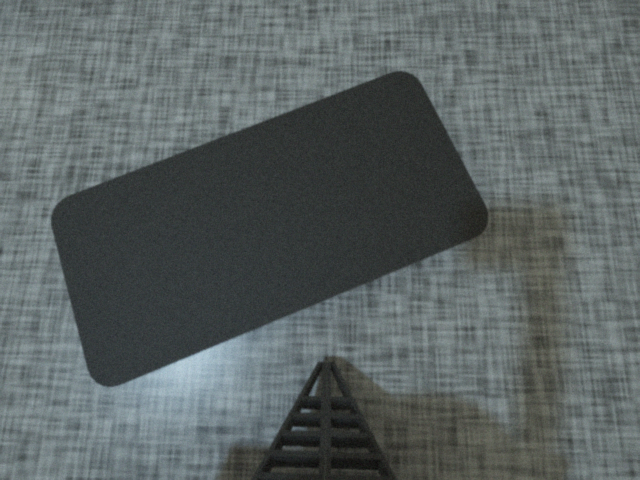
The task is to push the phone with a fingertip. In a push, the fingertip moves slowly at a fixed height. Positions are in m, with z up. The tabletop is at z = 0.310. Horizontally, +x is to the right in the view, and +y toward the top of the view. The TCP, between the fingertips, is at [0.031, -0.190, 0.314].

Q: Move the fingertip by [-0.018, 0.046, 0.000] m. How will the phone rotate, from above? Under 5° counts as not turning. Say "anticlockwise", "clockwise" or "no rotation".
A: no rotation
